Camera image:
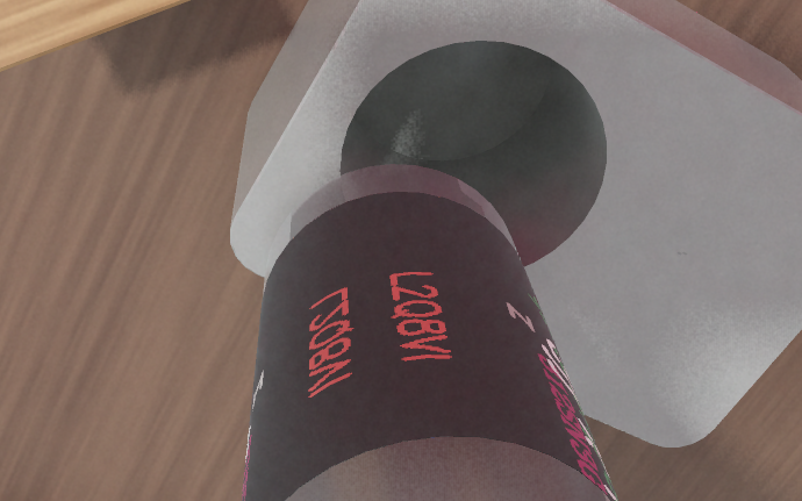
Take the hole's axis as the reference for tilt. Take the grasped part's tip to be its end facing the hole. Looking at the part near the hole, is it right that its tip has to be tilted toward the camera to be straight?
Yes
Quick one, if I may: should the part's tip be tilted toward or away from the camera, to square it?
Toward
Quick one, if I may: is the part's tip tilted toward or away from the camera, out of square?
Away
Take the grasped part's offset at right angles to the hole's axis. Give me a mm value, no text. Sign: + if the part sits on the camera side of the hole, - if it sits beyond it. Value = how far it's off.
-13.9
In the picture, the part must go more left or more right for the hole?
More right
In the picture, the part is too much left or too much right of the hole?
Too much left
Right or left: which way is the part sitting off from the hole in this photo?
left
